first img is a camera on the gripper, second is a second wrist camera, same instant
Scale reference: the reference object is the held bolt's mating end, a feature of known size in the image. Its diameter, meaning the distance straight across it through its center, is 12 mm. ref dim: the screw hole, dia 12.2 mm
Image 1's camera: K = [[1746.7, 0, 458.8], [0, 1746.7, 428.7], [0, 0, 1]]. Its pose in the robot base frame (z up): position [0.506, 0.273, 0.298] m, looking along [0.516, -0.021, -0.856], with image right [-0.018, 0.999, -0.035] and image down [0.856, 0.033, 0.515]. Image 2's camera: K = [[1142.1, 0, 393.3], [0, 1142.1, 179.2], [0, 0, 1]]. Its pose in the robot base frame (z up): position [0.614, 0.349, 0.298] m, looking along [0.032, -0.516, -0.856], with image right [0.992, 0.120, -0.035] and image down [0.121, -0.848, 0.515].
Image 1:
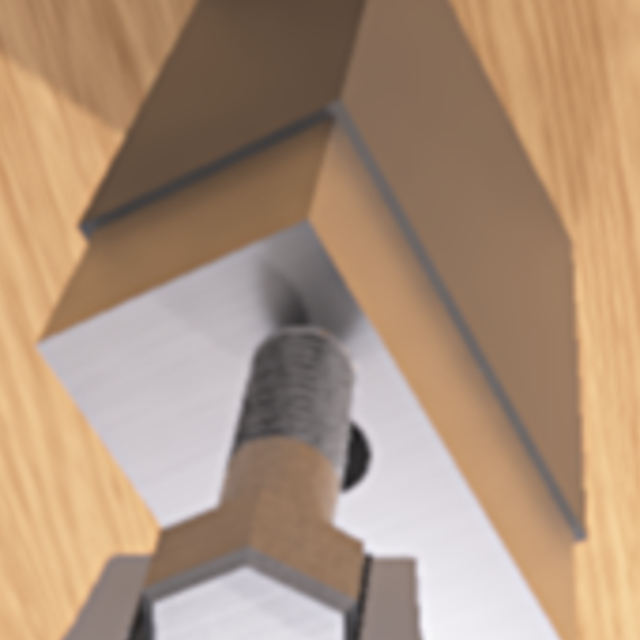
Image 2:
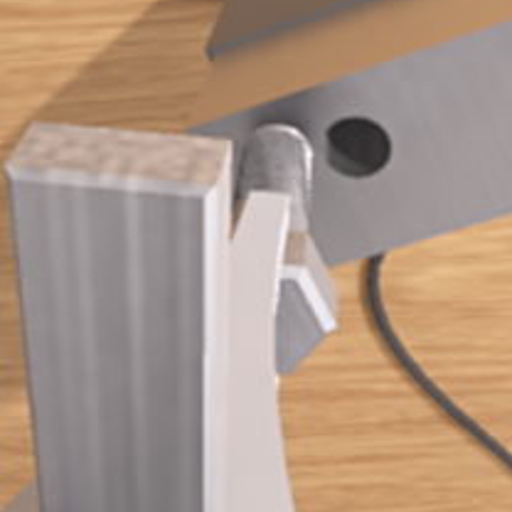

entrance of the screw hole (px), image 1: (319, 453)
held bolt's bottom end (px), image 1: (304, 370)
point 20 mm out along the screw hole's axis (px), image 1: (299, 553)
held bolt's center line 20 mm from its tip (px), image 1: (283, 477)
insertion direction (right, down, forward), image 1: [0.04, -0.52, 0.86]
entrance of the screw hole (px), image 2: (356, 147)
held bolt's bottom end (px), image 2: (276, 154)
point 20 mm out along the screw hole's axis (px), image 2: (348, 210)
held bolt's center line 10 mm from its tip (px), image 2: (273, 185)
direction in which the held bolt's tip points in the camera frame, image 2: [-0.03, -0.52, 0.85]
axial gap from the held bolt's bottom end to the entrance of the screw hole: 3.9 mm
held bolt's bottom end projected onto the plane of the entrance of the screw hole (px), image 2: (279, 143)
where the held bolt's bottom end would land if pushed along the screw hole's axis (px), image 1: (308, 353)

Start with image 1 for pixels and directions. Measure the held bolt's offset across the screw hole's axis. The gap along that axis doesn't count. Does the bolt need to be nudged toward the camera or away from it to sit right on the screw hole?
Away from it

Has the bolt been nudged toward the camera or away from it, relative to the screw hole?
Toward it

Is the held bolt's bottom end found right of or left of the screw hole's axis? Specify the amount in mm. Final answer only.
3.6 mm left

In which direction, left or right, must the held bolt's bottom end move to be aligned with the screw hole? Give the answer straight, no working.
right

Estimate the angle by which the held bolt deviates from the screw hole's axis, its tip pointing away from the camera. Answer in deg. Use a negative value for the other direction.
-3

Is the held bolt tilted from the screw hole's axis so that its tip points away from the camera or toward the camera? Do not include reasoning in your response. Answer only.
toward

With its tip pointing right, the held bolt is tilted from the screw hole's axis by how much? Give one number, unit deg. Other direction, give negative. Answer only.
-1
